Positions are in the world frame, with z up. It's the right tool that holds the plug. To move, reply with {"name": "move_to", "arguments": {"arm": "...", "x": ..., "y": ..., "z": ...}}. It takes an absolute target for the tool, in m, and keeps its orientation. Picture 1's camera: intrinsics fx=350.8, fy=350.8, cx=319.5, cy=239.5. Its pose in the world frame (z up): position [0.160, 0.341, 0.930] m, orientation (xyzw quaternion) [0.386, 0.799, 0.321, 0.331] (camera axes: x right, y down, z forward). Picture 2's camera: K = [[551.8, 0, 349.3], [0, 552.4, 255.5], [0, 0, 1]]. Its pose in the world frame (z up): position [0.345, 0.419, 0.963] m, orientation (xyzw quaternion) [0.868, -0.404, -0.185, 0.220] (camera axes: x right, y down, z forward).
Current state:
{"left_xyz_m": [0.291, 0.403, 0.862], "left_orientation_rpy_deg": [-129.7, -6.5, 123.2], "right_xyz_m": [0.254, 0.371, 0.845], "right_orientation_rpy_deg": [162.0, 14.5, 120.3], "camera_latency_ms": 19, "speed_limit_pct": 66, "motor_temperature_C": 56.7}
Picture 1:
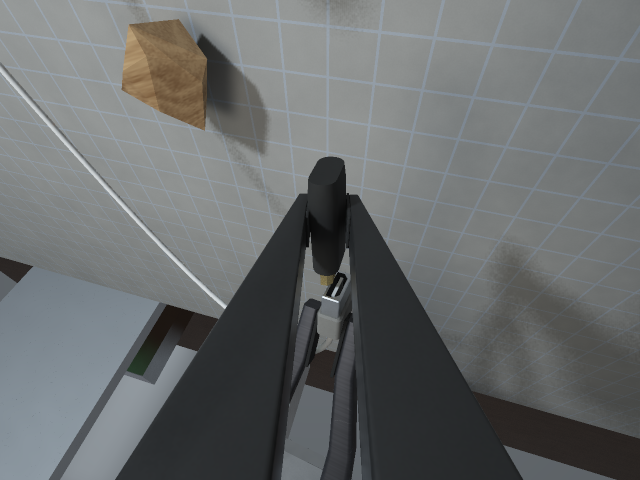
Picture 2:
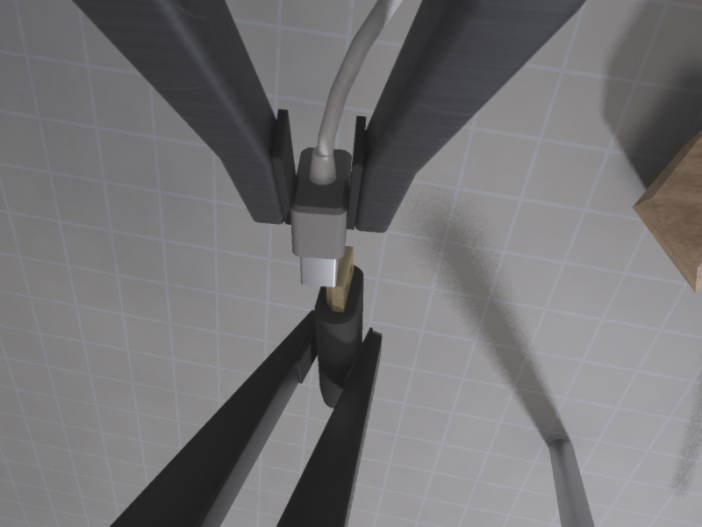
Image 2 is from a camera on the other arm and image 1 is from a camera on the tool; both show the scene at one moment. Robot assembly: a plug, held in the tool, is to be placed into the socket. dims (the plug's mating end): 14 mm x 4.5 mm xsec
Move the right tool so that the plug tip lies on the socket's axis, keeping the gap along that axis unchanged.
{"name": "move_to", "arguments": {"arm": "right", "x": 0.252, "y": 0.374, "z": 0.847}}
